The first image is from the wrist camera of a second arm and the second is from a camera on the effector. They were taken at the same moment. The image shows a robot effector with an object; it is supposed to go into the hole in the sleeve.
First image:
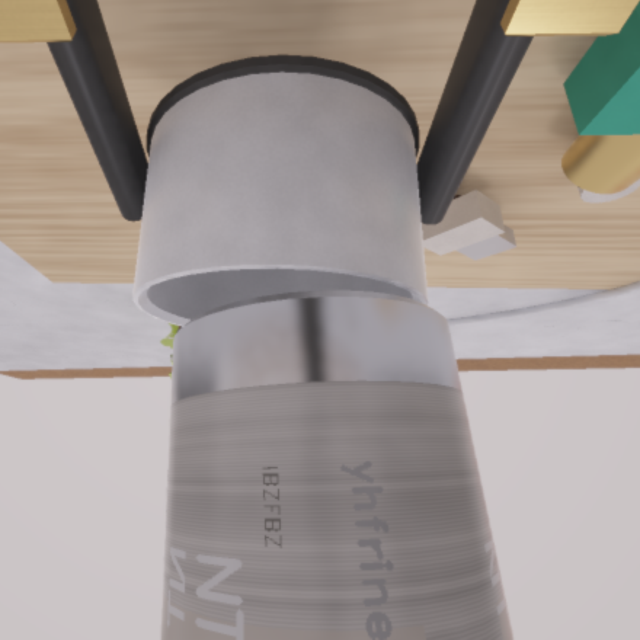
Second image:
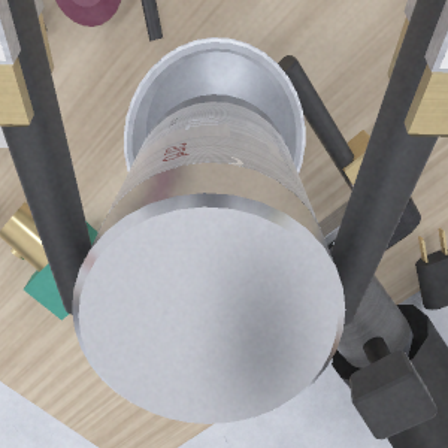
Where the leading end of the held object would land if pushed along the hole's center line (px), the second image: (213, 178)
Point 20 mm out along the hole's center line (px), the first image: (276, 389)
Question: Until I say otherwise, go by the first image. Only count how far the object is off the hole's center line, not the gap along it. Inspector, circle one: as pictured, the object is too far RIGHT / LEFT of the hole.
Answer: Right
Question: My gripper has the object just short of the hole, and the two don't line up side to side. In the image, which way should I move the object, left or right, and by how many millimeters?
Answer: Left, 7.5 mm
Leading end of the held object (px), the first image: (306, 334)
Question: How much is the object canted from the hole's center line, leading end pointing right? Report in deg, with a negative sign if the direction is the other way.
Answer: -4
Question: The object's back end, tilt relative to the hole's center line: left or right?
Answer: Right
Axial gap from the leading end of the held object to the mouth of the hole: 7.4 mm
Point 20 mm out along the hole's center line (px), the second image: (212, 157)
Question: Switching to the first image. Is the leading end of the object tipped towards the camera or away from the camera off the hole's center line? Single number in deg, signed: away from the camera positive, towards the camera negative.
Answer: 5
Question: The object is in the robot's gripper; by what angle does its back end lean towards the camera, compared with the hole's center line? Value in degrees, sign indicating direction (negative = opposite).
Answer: 5
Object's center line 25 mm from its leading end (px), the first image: (314, 443)
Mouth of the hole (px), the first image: (277, 312)
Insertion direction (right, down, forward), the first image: [0.04, -0.95, 0.31]
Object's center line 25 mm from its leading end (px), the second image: (211, 203)
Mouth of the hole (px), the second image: (213, 149)
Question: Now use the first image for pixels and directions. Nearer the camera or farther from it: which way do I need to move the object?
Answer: Farther from it.
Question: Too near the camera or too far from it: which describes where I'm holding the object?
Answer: Too near the camera.
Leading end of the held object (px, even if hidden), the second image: (212, 182)
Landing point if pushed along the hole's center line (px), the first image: (306, 305)
